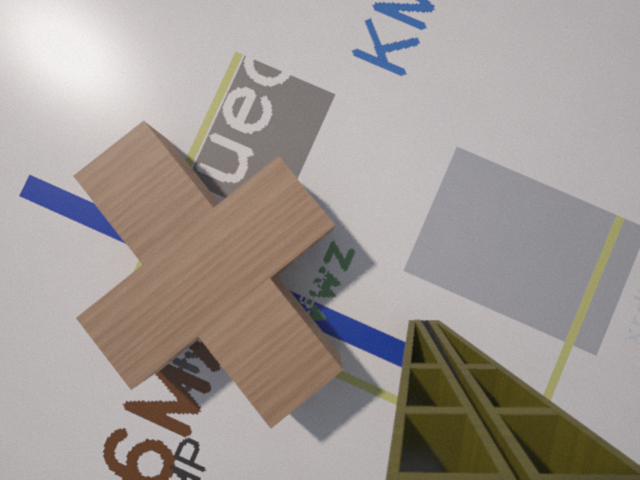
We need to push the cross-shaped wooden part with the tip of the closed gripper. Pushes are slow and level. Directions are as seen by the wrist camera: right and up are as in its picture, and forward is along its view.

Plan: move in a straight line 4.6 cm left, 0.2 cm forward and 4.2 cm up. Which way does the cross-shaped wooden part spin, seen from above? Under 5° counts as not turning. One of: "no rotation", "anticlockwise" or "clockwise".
anticlockwise

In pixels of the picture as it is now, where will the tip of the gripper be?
(276, 212)
